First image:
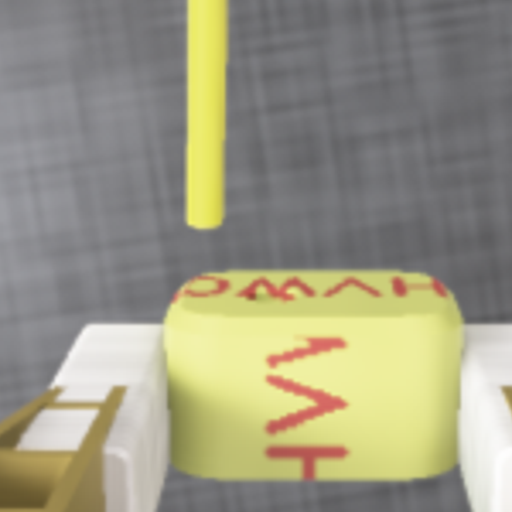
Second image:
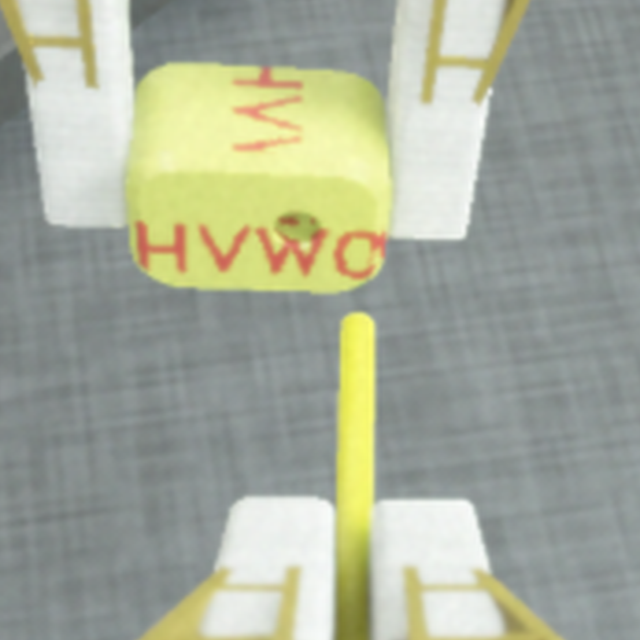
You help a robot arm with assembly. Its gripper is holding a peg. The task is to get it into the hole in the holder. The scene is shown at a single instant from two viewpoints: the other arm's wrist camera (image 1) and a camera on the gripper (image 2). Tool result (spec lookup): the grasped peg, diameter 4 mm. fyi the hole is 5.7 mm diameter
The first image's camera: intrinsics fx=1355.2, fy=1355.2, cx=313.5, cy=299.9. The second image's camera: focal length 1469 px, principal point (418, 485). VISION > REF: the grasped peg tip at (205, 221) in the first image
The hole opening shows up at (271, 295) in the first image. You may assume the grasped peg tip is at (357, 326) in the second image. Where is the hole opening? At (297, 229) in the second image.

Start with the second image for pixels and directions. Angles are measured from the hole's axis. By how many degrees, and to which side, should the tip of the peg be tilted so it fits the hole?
2° to the left

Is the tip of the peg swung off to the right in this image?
Yes.

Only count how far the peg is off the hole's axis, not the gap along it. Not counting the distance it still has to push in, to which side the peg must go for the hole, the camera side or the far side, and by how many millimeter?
To the camera side, 11 mm.

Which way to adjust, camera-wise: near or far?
Near.

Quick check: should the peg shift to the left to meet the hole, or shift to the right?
It should shift to the left.

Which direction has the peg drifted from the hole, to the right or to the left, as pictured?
It has drifted to the right.

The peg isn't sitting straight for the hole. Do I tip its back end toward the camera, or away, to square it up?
Away

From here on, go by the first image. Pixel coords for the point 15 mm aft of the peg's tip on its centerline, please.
(207, 94)

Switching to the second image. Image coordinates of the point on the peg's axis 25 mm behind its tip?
(354, 465)

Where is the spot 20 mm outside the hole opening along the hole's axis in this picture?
(297, 353)

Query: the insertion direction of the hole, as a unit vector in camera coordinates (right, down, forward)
[-0.05, -0.81, 0.58]

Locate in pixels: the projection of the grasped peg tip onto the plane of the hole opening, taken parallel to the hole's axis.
(356, 290)

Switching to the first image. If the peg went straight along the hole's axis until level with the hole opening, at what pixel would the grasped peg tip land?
(206, 272)

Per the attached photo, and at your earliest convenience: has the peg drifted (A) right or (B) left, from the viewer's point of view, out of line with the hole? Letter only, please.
B

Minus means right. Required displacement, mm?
-7 mm
